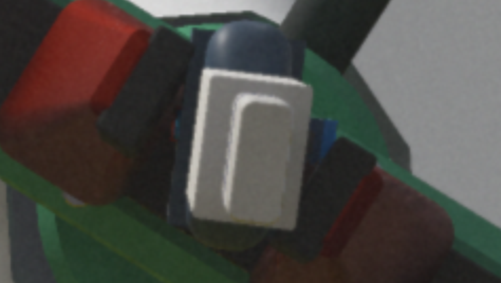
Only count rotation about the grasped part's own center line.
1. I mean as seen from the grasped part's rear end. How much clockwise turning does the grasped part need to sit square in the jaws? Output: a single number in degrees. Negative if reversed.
-24.8

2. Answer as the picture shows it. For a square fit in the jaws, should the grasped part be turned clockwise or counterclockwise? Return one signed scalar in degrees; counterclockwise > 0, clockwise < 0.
-24.8

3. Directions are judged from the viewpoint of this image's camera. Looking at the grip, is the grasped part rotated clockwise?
no
